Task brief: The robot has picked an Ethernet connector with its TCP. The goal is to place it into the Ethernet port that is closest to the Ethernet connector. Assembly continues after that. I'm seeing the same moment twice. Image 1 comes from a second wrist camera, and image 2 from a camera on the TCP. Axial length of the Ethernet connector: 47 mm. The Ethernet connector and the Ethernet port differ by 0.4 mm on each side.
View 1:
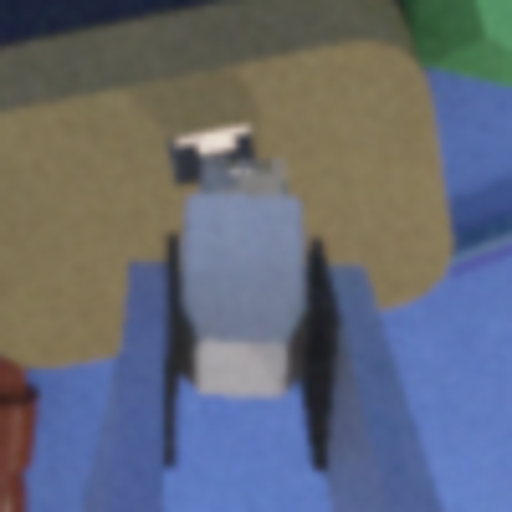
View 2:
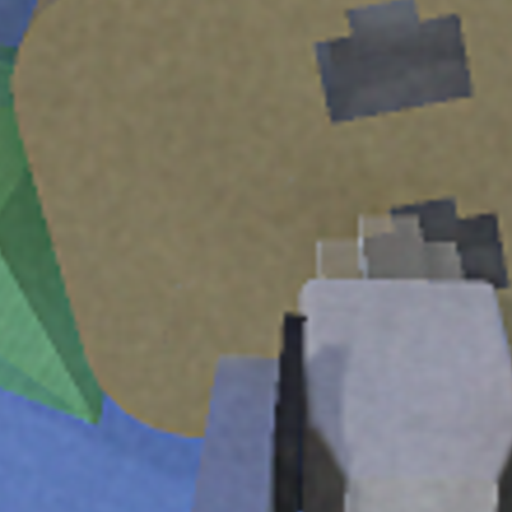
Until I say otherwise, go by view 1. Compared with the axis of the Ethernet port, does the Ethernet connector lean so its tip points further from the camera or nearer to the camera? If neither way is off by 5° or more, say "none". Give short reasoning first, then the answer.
Tip at [242, 177]
30 mm back along its center line: [241, 291]
If it were straight, that would be at [250, 280]
The difference has a component of 11.3 px further from the camera
At about 6.96 px/mm, that's 11.3 / 6.96 = 1.6 mm
Its tail end leans asin(1.6 / 30) = 3° that way, so its tip points nearer to the camera
=> none

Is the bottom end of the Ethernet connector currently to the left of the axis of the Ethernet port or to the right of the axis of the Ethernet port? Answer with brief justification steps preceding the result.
Tip at [242, 177], Ethernet port at [212, 156]
Gap along the axis ≈ 5.0 mm
Pushed straight in, it lands at [241, 162]
Its miss has a component of 28.4 px to the right
Scale that way ≈ 6.86 px/mm
Offset = 28.4 / 6.86 = 4.1 mm
=> Right

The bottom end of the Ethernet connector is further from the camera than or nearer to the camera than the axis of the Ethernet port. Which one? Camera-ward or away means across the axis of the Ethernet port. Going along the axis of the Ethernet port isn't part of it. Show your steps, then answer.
View 1: tip at [242, 177], Ethernet port at [212, 156]
View 2: tip at [386, 276], Ethernet port at [433, 263]
Let g be the gap along the axis, d the offset away from view 1's camera, and s the offset to the right in view 1
s ≈ 4.1 mm
In view 1 it looks 3.2 mm out along the axis: 0.41 g + 0.91 d - 0.02 s = 3.2
In view 2 it looks 0.8 mm out along the axis: 0.41 g - 0.91 d - 0.02 s = 0.8
Solving: g = 5.1 mm, d = 1.3 mm
=> Further

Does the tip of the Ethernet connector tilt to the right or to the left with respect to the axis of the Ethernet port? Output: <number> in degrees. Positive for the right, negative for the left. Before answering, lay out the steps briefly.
Tip at [242, 177]
30 mm back along its center line: [241, 291]
If it were straight, that would be at [250, 280]
The difference has a component of 9.7 px to the left
At about 8.02 px/mm, that's 9.7 / 8.02 = 1.2 mm
Its tail end leans asin(1.2 / 30) = 2° that way, so its tip points to the right
=> +2

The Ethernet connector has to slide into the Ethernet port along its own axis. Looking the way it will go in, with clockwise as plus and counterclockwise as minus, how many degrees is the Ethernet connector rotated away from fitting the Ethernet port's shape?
+13°

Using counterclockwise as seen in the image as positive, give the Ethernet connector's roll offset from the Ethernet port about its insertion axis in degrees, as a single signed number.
-13
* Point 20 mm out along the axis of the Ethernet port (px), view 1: [214, 218]
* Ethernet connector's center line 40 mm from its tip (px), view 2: [414, 484]
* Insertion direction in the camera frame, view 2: [0.04, -0.50, 0.87]
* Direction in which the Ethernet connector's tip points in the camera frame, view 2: [0.01, -0.45, 0.90]
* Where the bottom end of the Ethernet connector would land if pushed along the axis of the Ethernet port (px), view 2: [385, 252]

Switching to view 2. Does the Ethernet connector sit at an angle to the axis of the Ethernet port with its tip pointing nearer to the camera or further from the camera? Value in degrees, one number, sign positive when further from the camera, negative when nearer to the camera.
+3

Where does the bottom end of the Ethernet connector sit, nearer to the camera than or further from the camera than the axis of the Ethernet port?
Nearer

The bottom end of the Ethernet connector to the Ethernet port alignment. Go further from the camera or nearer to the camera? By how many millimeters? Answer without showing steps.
Further, 1.3 mm
